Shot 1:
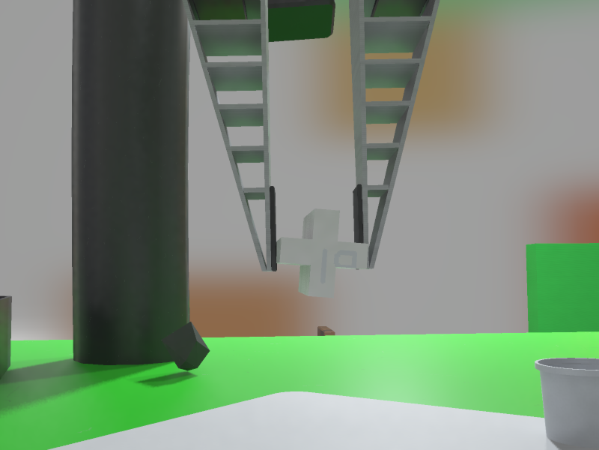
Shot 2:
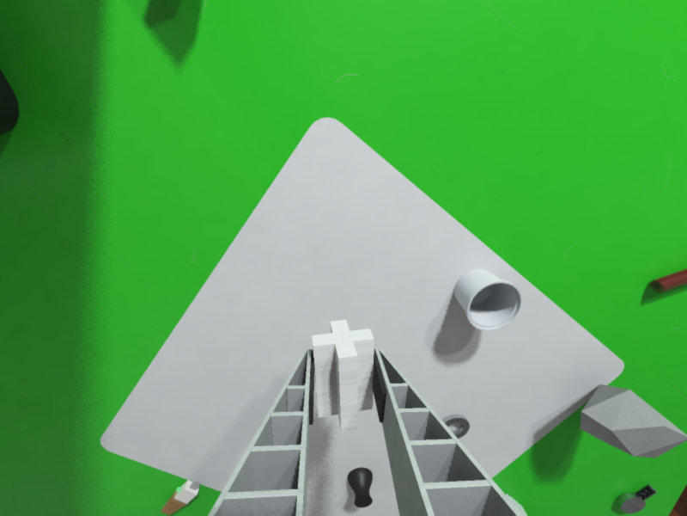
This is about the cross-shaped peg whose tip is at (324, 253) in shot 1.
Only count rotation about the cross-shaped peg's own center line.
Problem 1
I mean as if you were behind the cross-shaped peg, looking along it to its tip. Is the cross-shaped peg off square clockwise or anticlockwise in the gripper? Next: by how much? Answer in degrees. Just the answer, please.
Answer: anticlockwise, 6 degrees
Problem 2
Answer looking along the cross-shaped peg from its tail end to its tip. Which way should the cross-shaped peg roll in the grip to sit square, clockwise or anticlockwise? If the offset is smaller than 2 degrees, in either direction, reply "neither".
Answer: clockwise
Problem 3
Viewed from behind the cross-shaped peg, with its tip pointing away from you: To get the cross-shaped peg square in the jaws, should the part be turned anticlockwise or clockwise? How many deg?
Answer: clockwise, 6 degrees
